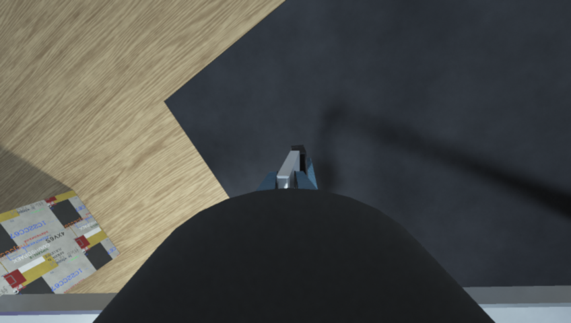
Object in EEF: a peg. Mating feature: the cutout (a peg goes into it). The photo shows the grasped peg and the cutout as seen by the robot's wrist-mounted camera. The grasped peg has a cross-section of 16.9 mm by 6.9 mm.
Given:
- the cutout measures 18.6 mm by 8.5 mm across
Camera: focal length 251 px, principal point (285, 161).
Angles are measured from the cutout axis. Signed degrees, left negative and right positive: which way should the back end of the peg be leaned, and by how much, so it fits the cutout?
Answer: +8.0°
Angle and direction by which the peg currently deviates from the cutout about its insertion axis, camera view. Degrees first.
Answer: 4.3° clockwise
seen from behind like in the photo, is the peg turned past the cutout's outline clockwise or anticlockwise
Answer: clockwise
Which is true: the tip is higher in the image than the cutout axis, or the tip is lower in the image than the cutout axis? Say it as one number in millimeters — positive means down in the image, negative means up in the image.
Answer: -4.0
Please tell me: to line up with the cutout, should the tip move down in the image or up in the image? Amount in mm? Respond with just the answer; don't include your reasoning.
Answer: 4.0 mm down
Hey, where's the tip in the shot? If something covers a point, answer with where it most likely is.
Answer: (295, 161)
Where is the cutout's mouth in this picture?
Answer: (300, 165)
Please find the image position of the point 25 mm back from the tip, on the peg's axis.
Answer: (291, 170)
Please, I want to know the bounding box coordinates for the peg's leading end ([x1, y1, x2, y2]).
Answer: [291, 151, 298, 170]
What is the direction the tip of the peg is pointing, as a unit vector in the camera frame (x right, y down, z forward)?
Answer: [0.14, -0.25, 0.96]
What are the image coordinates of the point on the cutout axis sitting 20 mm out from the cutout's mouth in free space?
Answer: (302, 172)
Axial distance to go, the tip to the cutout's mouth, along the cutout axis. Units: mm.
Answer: Unclear from this far: about 0 to 8 mm. A closer look would help.
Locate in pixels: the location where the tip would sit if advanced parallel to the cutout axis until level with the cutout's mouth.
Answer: (295, 160)
